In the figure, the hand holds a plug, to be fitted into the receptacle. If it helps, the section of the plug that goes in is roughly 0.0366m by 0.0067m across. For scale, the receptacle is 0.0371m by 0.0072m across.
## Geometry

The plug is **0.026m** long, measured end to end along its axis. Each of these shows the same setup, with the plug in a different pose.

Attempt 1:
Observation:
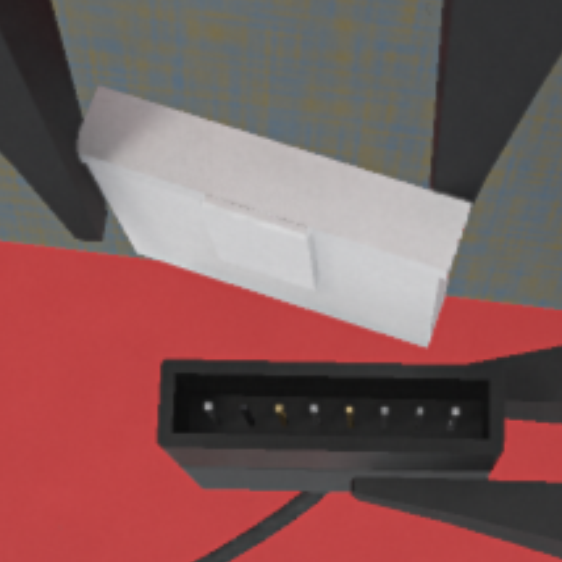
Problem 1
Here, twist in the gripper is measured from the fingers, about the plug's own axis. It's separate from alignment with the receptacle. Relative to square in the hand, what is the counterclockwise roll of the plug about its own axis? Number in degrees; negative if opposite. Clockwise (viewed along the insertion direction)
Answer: -18

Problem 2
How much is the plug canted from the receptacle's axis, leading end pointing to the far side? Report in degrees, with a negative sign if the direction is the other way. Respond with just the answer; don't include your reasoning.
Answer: 0
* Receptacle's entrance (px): (331, 406)

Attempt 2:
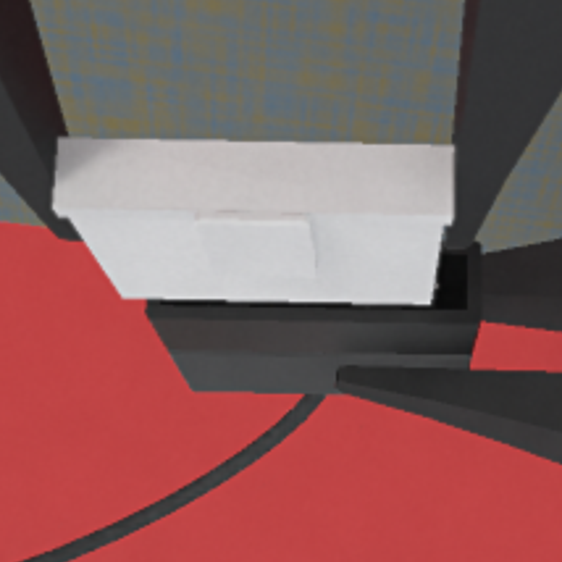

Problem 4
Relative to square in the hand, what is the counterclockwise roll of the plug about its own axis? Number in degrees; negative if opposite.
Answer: 0

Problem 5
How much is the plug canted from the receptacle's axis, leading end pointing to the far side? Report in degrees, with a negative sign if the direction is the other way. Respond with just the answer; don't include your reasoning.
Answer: +2
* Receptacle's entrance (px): (314, 279)

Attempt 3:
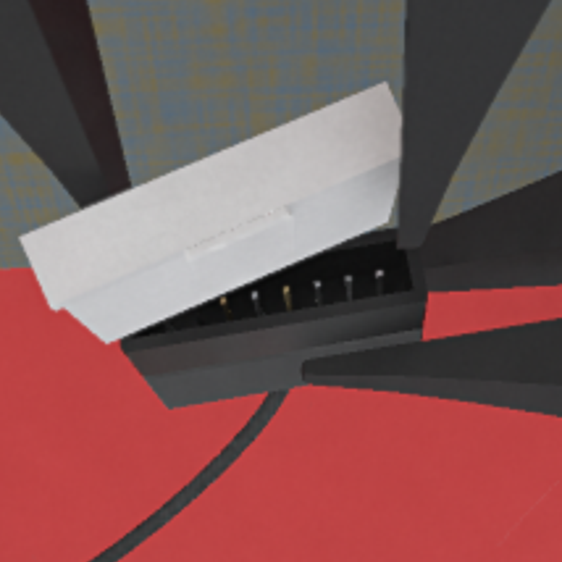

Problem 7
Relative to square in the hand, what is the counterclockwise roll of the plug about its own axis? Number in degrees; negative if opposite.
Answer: +26

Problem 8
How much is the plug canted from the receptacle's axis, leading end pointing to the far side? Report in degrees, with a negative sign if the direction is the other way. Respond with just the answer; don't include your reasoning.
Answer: +9
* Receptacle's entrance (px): (269, 288)

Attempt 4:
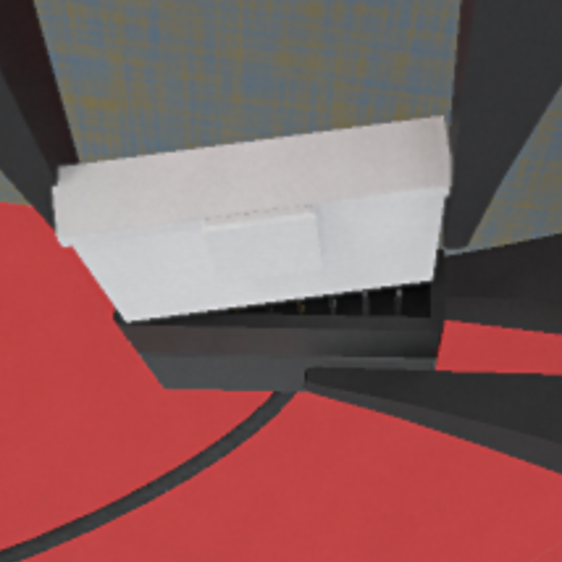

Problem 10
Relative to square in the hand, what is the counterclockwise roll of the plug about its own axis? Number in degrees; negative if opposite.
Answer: +9

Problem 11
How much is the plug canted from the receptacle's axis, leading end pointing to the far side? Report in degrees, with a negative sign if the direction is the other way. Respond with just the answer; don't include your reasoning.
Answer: 0
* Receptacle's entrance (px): (280, 286)
